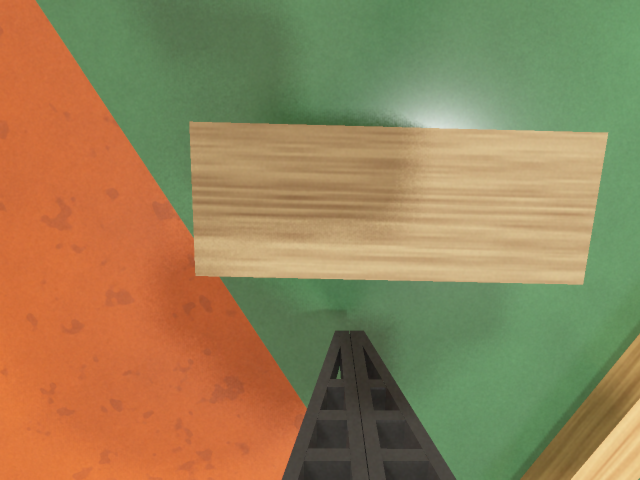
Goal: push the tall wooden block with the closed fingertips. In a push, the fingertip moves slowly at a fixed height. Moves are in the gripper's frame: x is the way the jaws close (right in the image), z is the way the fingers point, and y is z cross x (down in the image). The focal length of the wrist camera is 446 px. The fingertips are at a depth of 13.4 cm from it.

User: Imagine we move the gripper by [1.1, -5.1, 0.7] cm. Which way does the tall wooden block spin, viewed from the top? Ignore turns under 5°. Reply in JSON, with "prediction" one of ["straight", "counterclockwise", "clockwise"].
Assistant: {"prediction": "counterclockwise"}

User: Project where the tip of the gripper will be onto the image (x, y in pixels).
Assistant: [391, 168]

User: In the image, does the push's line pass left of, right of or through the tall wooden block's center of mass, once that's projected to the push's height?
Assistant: Right of it
